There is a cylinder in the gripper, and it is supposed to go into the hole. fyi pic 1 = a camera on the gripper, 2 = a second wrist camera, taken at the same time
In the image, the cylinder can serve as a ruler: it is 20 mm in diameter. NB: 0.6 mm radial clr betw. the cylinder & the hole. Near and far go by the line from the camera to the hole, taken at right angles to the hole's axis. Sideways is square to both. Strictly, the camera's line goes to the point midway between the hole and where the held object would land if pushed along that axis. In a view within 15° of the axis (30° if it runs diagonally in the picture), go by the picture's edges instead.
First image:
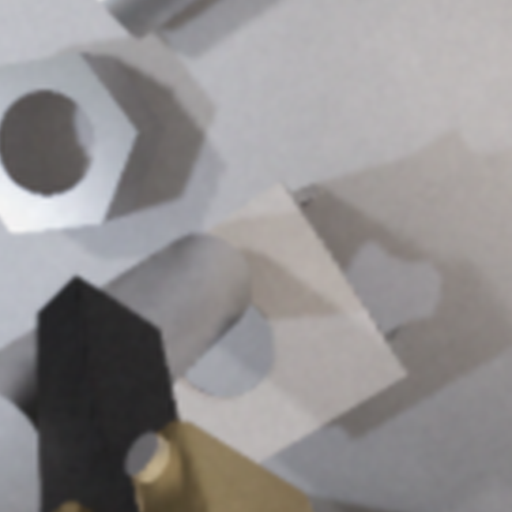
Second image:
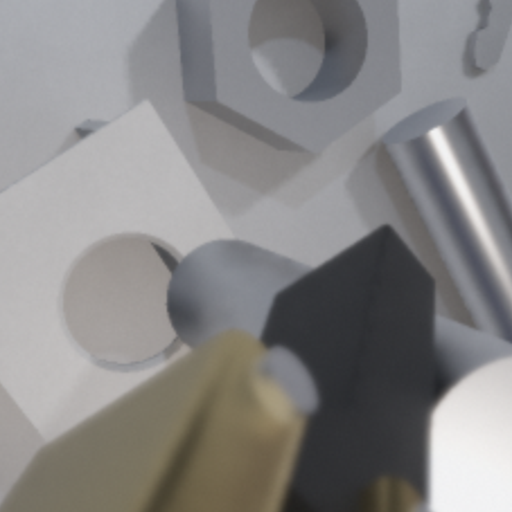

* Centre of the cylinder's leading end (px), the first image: (202, 284)
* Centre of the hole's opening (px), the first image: (220, 347)
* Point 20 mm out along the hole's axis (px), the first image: (190, 370)
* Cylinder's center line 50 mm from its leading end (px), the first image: (109, 356)
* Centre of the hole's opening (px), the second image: (130, 303)
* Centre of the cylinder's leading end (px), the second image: (227, 299)
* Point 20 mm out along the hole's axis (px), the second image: (165, 324)
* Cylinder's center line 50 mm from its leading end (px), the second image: (334, 360)
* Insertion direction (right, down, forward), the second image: [-0.47, -0.18, 0.86]
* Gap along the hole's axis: 7.3 mm
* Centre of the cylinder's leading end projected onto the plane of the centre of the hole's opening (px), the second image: (212, 292)
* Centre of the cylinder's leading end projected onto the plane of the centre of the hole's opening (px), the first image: (212, 278)
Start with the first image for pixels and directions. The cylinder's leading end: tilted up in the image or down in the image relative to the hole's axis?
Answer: Up
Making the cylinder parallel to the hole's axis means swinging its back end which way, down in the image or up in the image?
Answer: Up
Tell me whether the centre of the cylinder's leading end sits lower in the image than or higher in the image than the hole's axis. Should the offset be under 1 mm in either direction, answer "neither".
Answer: Higher
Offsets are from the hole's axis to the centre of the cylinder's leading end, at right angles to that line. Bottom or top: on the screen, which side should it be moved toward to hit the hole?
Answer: bottom
